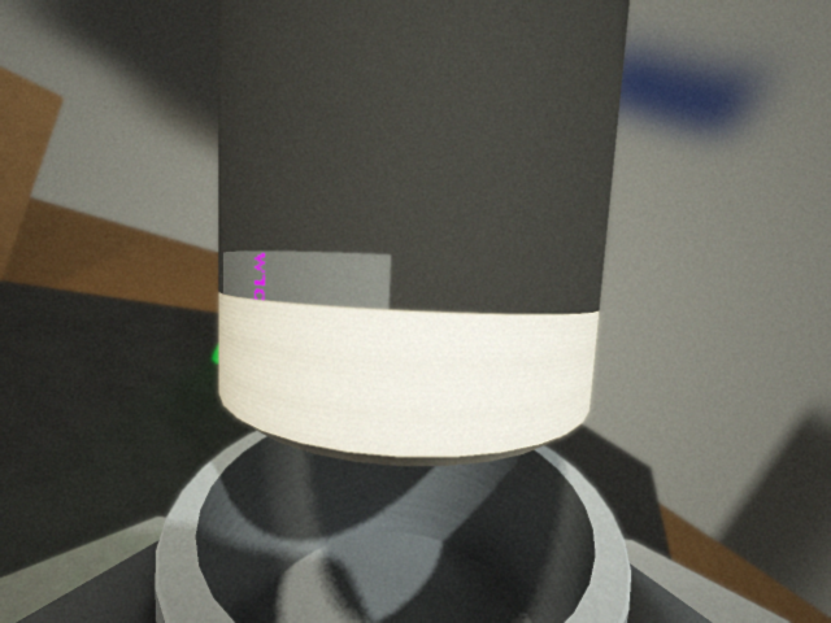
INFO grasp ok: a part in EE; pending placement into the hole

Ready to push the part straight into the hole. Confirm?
Yes. It's lined up and straight, so push it straight in.

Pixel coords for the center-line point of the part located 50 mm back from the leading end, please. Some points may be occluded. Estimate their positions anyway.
(422, 62)

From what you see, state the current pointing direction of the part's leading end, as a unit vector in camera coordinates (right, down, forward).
[-0.05, 0.99, 0.09]

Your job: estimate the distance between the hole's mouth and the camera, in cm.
6.6 cm

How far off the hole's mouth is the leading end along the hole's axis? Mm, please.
17 mm

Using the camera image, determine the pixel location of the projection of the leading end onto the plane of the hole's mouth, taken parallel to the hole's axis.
(400, 479)
